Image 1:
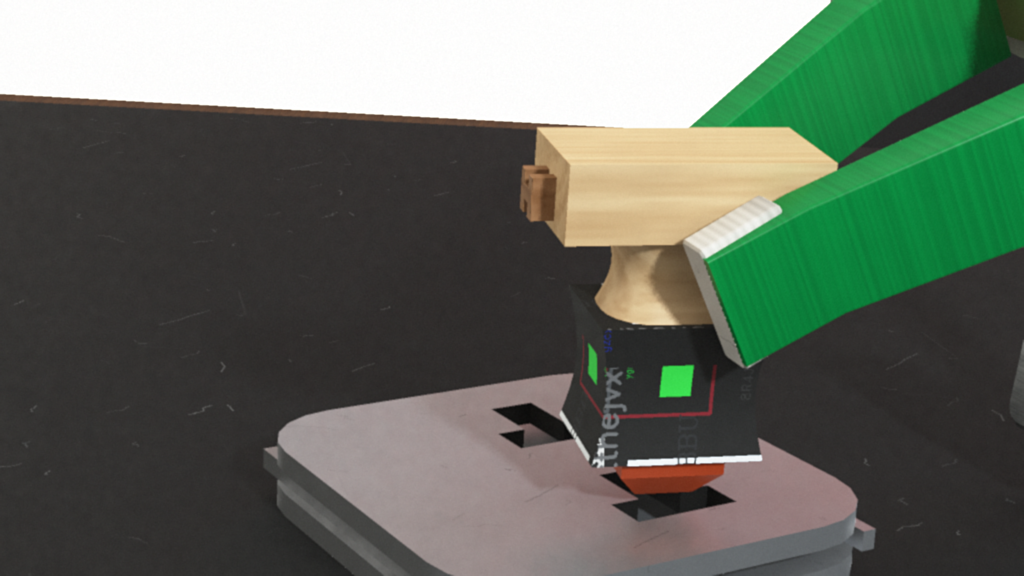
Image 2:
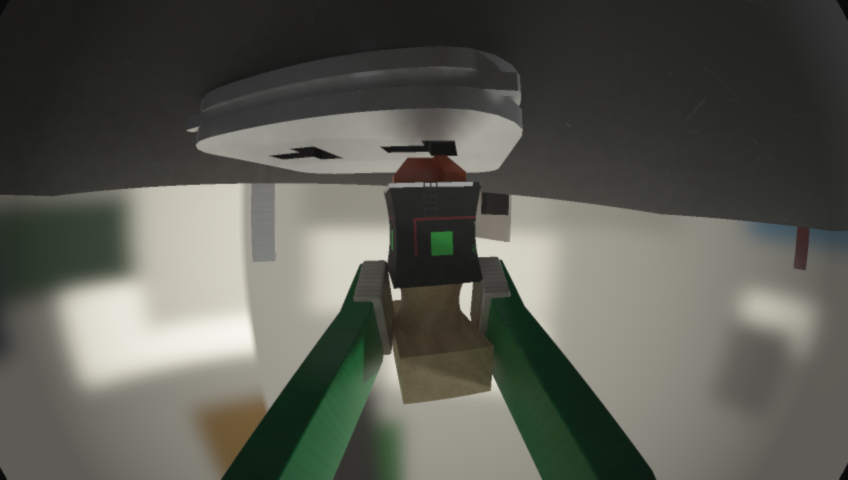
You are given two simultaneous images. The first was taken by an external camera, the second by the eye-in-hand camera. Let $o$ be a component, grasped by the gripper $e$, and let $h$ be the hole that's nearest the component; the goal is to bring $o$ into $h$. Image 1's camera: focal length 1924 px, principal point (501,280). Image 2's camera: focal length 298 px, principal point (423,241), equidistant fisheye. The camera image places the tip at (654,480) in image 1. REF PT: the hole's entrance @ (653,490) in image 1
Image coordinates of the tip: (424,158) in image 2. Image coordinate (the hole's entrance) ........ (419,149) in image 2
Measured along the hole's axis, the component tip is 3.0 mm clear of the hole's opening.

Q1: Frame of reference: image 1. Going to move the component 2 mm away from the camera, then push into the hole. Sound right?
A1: No. Tilt the component's back end 3° away from the camera, pivoting on its tip. Twist it 18° counterclockwise, as seen from its back end. Then make that move, and slide it straight in.

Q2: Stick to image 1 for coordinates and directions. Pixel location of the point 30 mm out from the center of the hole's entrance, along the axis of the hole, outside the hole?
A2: (663,345)

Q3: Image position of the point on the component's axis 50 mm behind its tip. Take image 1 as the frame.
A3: (676,236)

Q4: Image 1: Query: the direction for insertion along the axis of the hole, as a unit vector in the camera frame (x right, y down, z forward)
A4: [-0.04, 0.96, 0.27]

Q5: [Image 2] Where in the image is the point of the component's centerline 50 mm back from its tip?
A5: (429,312)

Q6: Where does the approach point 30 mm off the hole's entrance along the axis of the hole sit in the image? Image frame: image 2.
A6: (417,243)

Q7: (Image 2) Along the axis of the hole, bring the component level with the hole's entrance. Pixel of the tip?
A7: (424,149)

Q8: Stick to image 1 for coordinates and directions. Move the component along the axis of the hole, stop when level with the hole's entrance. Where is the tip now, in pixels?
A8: (653,494)
